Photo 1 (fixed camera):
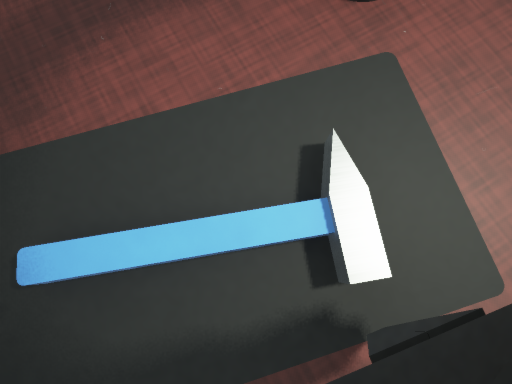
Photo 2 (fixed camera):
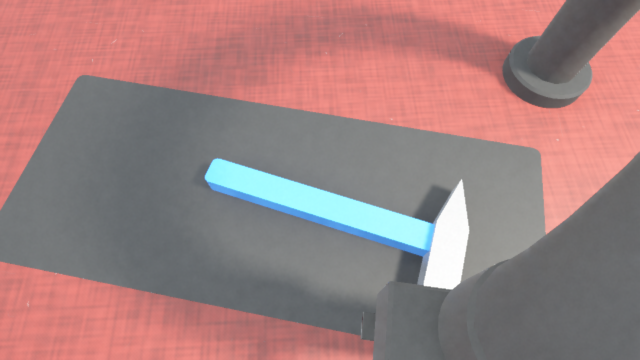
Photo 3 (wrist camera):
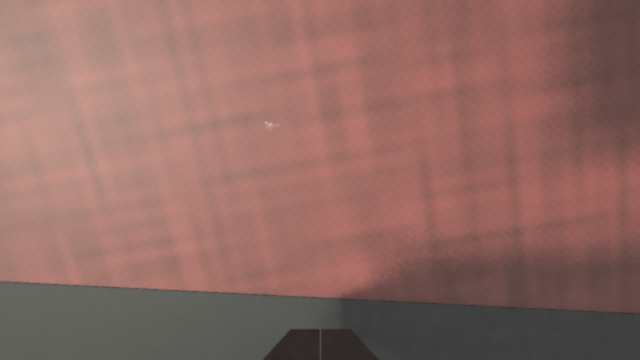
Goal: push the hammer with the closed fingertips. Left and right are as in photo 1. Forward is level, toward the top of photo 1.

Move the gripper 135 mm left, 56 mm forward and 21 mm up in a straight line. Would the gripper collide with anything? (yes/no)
no
